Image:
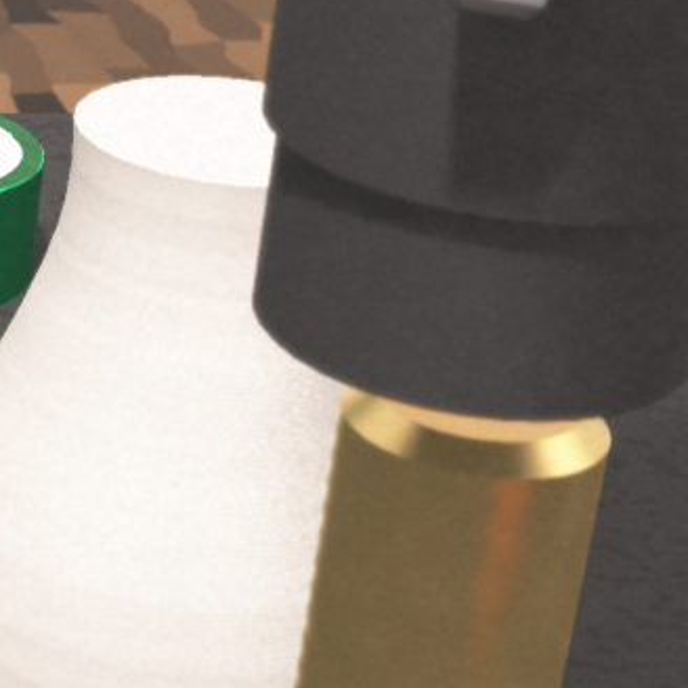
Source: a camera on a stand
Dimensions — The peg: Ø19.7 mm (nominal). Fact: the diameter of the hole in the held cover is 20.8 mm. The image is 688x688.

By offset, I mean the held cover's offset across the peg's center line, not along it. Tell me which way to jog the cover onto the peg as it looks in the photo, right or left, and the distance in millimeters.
Right, 1.5 millimeters

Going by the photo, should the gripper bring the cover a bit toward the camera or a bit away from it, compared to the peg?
A bit away from the camera, 16.5 mm.
